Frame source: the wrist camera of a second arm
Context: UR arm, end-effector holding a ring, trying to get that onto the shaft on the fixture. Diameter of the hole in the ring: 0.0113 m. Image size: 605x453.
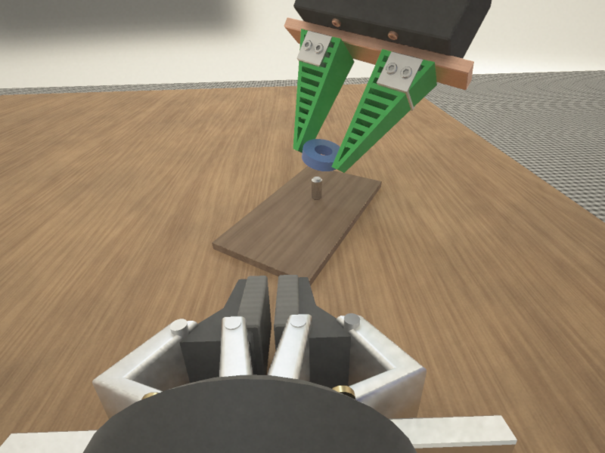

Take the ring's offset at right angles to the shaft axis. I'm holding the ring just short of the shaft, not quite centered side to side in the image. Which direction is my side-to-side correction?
Leftward.
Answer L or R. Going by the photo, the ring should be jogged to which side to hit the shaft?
L
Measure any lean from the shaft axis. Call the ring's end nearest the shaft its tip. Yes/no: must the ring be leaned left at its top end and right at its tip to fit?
yes
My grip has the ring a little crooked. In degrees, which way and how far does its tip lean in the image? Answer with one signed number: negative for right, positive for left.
9.9°
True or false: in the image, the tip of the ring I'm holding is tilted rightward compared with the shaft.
False
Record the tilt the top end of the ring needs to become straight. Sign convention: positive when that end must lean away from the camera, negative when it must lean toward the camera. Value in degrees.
9.8°
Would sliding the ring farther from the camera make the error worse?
Yes
